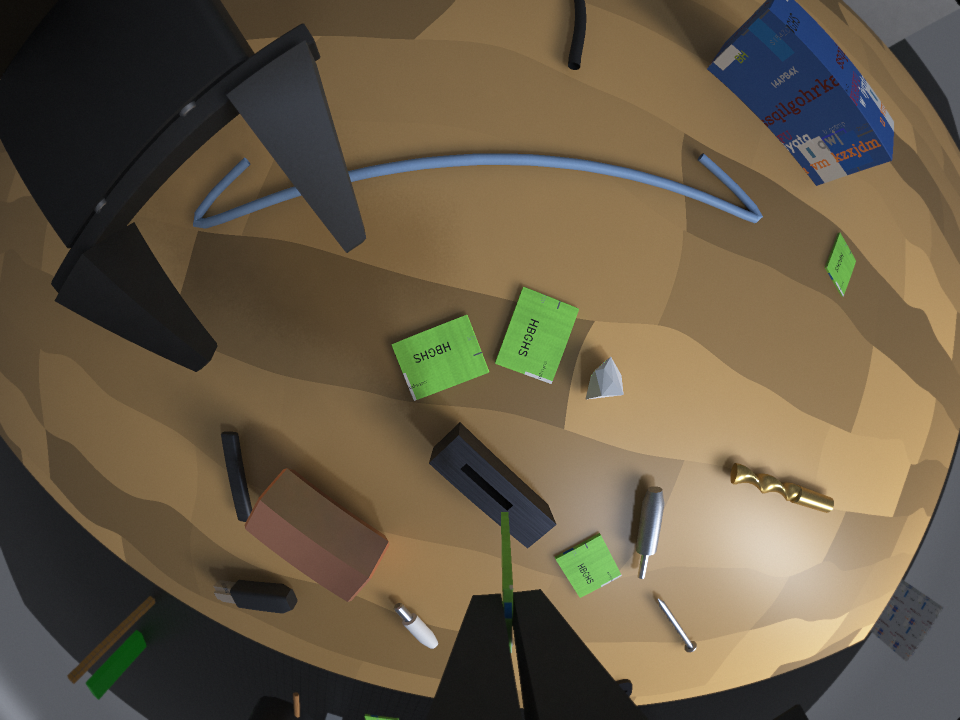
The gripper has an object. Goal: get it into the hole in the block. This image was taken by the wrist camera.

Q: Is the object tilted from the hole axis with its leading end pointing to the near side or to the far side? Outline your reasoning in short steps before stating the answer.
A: Leading end at [504, 544]
30 mm back along its center line: [507, 618]
If it were straight, that would be at [515, 613]
The difference has a component of 3.9 px to the far side
At about 2.84 px/mm, that's 3.9 / 2.84 = 1.4 mm
Its back end leans asin(1.4 / 30) = 3° that way, so its leading end points to the near side
Answer: Near side
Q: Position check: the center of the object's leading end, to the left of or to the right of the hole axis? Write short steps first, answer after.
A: Leading end at [504, 544], hole at [487, 487]
Gap along the axis ≈ 33.2 mm
Pushed straight in, it lands at [497, 496]
Its miss has a component of 8.8 px right
Scale that way ≈ 2.68 px/mm
Offset = 8.8 / 2.68 = 3.3 mm
Answer: Right
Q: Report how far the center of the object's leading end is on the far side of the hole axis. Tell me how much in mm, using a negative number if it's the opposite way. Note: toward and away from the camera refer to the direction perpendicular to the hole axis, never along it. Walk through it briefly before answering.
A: Leading end at [504, 544], hole at [487, 487]
Gap along the axis ≈ 33.2 mm
Pushed straight in, it lands at [497, 496]
Its miss has a component of 9.7 px to the far side
Scale that way ≈ 2.35 px/mm
Offset = 9.7 / 2.35 = 4.1 mm
Answer: 4.1
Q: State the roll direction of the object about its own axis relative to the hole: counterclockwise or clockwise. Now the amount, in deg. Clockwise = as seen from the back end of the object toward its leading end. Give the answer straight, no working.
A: 42° clockwise
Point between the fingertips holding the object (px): [506, 602]
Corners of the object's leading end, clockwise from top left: [500, 511], [508, 511], [508, 574], [501, 574]
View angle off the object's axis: 37°
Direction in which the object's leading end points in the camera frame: [0.04, -0.16, 0.99]
